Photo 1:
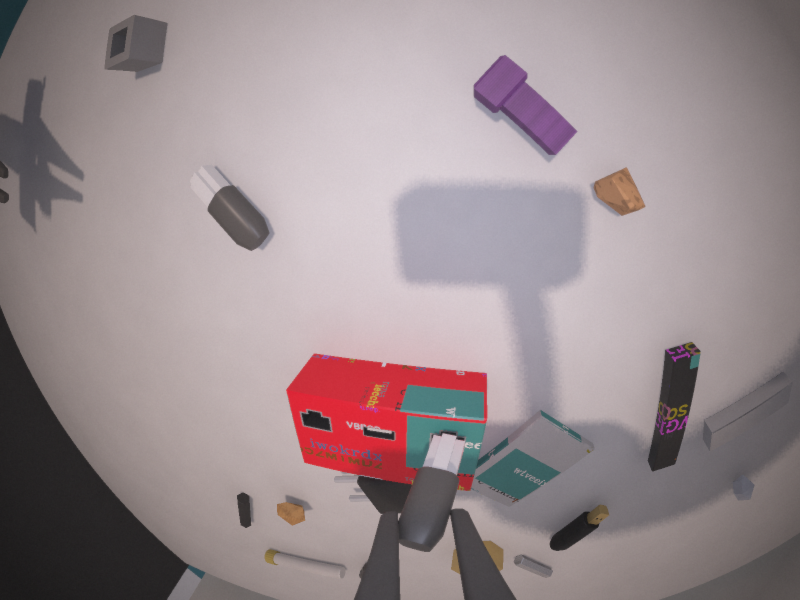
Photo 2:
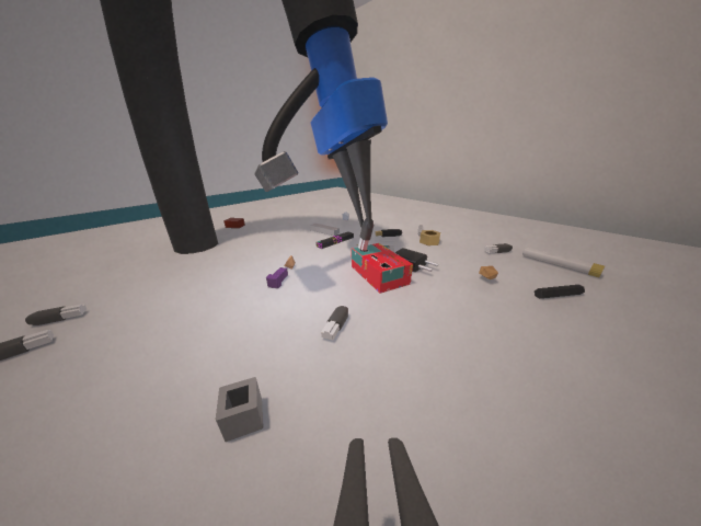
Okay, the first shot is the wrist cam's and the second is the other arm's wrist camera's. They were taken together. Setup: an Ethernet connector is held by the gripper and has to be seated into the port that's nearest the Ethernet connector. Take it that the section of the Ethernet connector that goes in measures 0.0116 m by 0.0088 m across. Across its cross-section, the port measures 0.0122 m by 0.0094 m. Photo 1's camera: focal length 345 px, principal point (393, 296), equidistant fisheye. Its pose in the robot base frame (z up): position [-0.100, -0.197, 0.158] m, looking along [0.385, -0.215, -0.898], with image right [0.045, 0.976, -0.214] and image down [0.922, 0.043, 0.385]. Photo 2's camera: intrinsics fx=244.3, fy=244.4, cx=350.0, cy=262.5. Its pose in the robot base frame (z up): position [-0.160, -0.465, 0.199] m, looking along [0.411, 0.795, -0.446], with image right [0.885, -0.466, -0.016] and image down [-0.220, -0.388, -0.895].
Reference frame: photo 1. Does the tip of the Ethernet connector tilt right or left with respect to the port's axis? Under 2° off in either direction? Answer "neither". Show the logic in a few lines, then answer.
Tip at (448, 442)
30 mm back along its center line: (425, 514)
If it were straight, that would be at (439, 510)
The difference has a component of 12.6 px left
At about 3.2 px/mm, that's 12.6 / 3.2 = 3.9 mm
Its rear end leans asin(3.9 / 30) = 7° that way, so its tip points right
Answer: right
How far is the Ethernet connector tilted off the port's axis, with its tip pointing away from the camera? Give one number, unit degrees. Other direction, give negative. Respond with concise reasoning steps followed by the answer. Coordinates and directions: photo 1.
If it were straight, the Ethernet connector would be seen about 47° from end-on
It's seen about 57° from end-on
Its rear end leans 57 - 47 = 10° farther from the camera, so its tip points closer to the camera
Answer: -10
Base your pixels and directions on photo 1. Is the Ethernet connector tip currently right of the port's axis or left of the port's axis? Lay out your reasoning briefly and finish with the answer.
Tip at (448, 442), port at (447, 442)
Gap along the axis ≈ 2.5 mm
Pushed straight in, it lands at (449, 437)
Its miss has a component of 1.6 px right
Scale that way ≈ 2.66 px/mm
Offset = 1.6 / 2.66 = 0.6 mm
Answer: right
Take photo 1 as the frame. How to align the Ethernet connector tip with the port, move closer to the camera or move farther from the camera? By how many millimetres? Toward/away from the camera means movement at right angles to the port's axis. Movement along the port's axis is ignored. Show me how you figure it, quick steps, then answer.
Photo 1: tip at (448, 442), port at (447, 442)
Photo 2: tip at (362, 248), port at (364, 249)
Let g be the gap along the axis, d the offset away from photo 1's camera, and s the offset to the right in photo 1
s ≈ 0.6 mm
In photo 1 it looks -0.1 mm out along the axis: 0.73 g + 0.68 d = -0.1
In photo 2 it looks -2.8 mm across the axis (right is positive): 0.88 d - 0.48 s = -2.8
Solving: g = 2.5 mm, d = -2.9 mm
Answer: farther, 2.9 mm
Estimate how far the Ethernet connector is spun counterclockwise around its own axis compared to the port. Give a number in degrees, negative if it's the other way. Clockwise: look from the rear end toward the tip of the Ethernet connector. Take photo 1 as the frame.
1
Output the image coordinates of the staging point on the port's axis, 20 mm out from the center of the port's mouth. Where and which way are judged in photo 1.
(441, 484)
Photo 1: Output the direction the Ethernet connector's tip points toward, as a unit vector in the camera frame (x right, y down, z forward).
[0.34, -0.52, 0.79]
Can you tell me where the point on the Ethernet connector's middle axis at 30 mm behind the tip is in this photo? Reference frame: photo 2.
(367, 227)
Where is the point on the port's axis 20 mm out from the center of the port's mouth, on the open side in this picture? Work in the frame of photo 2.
(364, 236)
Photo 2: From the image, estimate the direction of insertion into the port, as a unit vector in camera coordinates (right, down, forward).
[0.02, 0.89, 0.45]
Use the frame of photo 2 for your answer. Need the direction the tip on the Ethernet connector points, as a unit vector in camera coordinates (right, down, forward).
[-0.19, 0.86, 0.48]
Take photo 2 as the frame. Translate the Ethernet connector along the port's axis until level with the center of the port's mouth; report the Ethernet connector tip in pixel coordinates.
(362, 250)
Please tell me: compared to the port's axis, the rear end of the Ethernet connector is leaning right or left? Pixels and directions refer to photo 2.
right
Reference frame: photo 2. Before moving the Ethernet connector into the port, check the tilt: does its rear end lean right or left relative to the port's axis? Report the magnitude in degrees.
right, 12°
